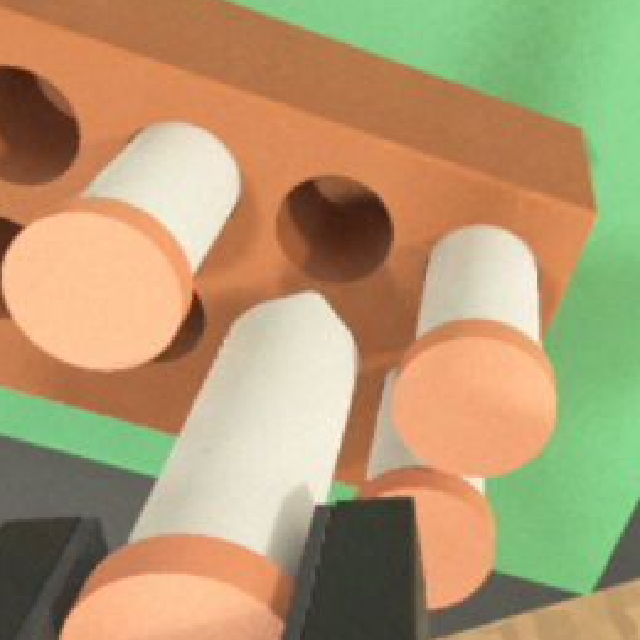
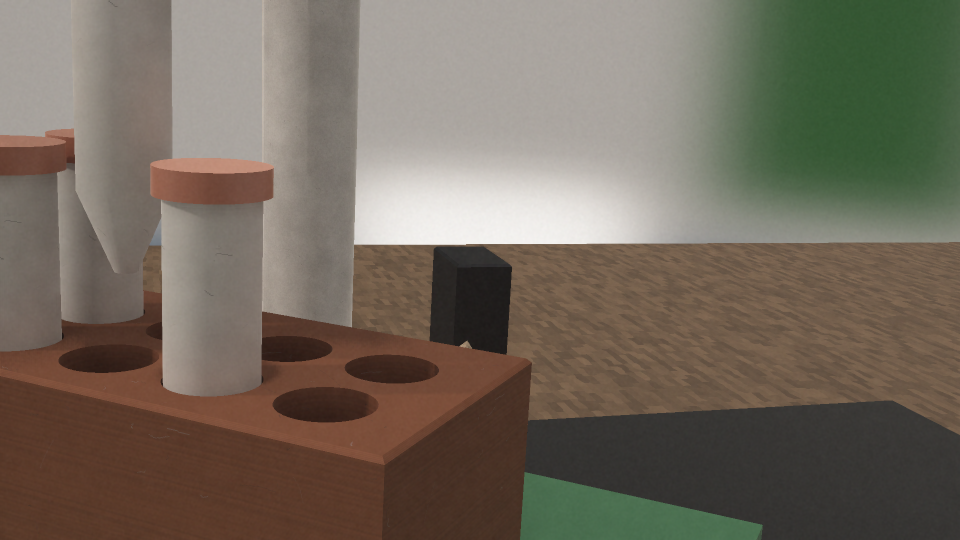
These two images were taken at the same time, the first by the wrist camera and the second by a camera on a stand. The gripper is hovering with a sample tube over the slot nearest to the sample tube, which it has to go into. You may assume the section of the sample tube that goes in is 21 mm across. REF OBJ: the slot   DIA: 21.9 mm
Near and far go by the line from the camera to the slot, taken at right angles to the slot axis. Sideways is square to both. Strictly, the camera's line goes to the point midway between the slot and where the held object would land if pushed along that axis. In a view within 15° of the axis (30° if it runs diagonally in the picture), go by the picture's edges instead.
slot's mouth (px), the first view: (334, 230)
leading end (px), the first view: (310, 305)
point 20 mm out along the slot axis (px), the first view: (318, 276)
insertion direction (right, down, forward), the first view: [-0.03, -0.46, 0.89]
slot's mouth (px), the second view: (109, 358)
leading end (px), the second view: (126, 271)
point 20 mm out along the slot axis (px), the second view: (107, 272)
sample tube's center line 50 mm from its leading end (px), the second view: (122, 50)
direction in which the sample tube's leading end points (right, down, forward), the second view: [-0.05, 0.98, 0.21]
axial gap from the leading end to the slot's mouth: 19.2 mm
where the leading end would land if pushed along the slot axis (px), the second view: (127, 351)
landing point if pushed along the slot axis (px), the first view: (327, 260)
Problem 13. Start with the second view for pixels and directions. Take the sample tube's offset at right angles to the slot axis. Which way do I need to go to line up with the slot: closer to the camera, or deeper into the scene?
Closer to the camera.
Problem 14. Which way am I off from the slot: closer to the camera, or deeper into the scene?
Deeper into the scene.
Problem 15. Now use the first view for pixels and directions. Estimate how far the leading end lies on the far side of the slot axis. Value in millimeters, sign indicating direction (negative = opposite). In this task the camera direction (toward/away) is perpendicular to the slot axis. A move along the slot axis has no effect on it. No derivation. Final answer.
6.2
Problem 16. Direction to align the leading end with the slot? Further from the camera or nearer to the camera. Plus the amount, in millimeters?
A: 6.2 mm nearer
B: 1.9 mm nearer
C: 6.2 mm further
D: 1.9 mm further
A
